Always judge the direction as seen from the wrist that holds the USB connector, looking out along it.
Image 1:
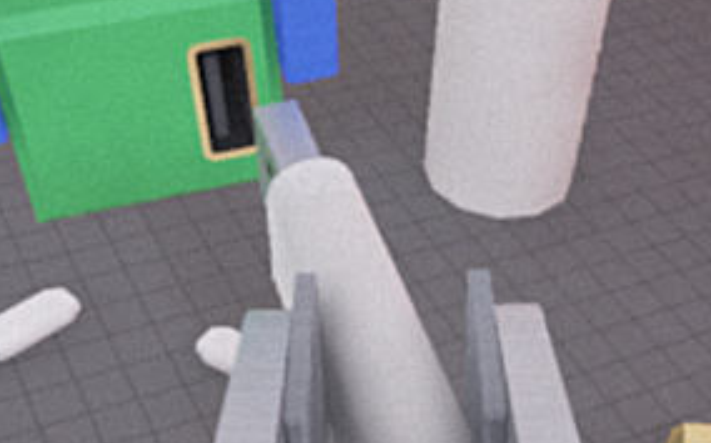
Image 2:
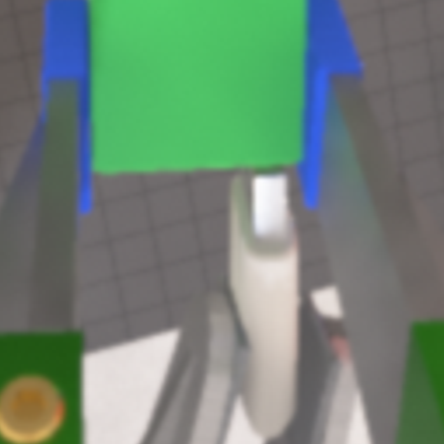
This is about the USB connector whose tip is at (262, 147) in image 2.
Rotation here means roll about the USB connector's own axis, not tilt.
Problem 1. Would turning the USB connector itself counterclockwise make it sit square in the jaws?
Yes
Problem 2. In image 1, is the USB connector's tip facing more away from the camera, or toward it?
Away
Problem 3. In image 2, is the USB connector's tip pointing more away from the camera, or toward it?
Toward
